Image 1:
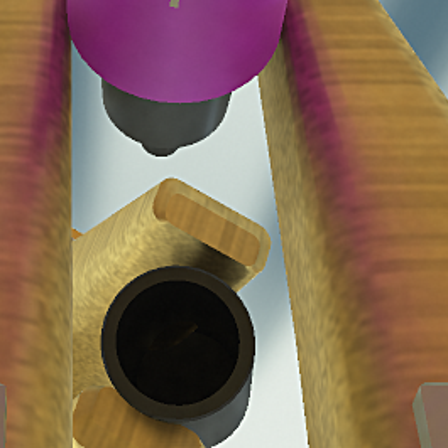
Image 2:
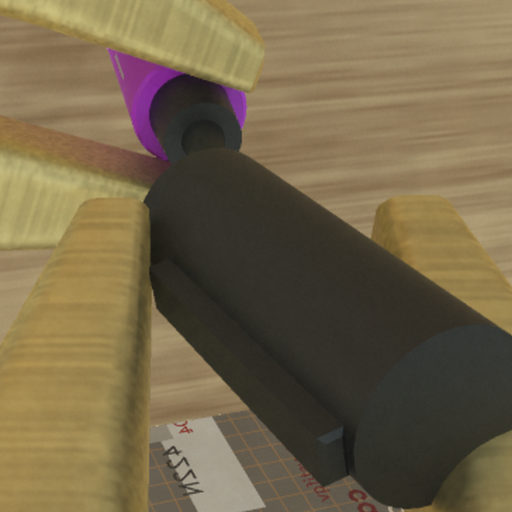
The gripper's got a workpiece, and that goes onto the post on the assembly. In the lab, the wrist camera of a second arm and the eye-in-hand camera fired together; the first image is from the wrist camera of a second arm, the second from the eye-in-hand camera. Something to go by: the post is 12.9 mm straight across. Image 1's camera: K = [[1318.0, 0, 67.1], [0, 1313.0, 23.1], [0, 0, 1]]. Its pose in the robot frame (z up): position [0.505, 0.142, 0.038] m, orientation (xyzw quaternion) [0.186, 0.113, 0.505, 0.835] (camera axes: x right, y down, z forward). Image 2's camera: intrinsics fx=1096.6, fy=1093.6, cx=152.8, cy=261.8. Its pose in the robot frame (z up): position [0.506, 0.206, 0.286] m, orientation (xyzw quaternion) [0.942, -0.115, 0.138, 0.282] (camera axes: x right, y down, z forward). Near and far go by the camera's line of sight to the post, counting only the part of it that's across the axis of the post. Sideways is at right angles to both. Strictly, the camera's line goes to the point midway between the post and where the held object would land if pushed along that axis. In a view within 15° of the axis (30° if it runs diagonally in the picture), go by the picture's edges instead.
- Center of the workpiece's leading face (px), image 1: (177, 341)
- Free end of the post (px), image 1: (160, 139)
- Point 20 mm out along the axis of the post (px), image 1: (150, 237)
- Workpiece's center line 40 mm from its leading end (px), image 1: (187, 384)
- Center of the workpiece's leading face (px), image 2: (205, 219)
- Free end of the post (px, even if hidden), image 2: (212, 161)
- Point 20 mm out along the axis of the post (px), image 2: (242, 222)
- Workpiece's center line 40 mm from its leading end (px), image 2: (418, 398)
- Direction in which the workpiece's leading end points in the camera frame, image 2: [-0.41, -0.40, 0.82]
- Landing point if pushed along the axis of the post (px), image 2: (167, 126)
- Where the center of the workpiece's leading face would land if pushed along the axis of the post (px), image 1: (198, 211)
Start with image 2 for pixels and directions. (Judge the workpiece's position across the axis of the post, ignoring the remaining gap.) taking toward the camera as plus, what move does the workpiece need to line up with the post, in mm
-7.6 mm
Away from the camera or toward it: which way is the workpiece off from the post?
toward
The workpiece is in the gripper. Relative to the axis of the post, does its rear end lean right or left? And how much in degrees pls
Right, 15.5°
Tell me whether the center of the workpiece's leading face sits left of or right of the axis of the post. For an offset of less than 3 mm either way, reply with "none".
Left
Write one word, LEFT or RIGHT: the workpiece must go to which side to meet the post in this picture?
RIGHT
